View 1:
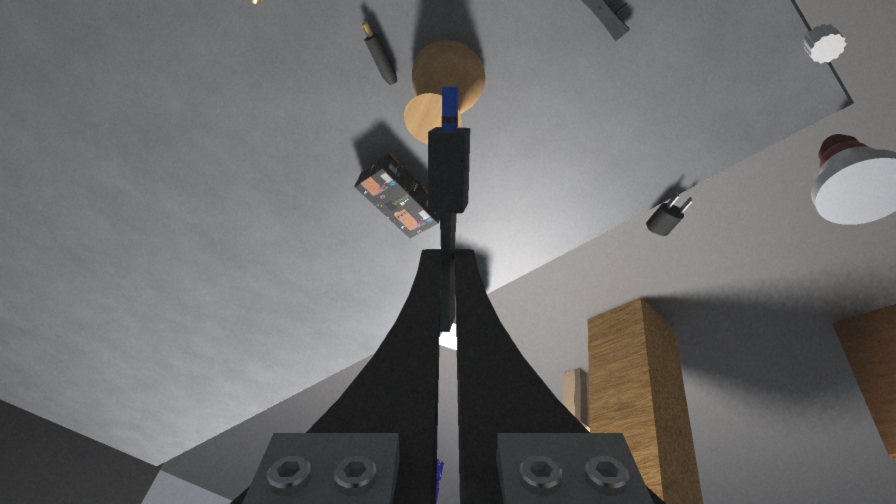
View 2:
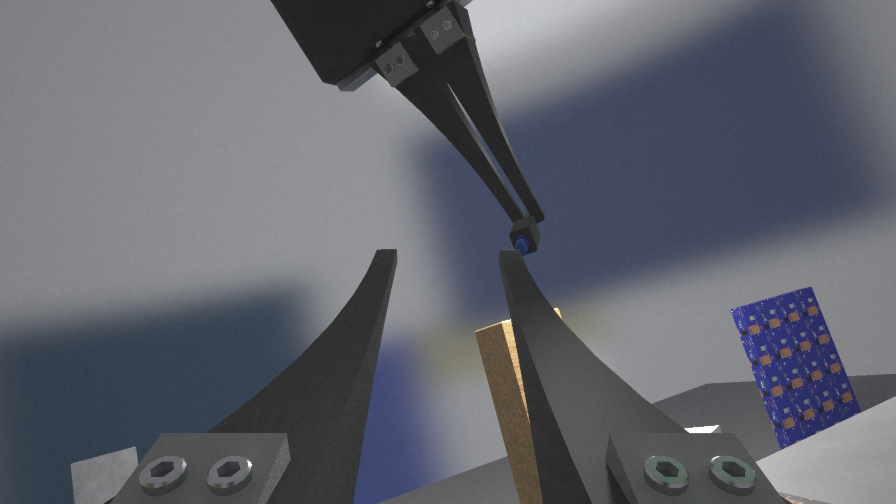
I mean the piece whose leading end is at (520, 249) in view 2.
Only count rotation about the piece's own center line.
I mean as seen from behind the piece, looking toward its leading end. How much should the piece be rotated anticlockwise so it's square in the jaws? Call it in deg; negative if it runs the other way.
-10
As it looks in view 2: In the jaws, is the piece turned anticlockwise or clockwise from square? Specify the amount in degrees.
Clockwise, 10 degrees
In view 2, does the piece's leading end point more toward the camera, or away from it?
Toward
